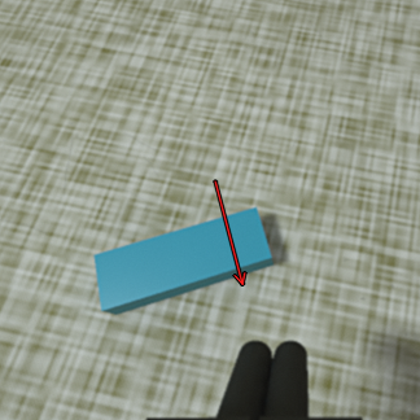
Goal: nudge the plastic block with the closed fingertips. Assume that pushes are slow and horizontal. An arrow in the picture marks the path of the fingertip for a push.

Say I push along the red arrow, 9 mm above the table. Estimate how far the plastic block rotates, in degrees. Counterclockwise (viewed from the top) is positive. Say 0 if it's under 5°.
-50
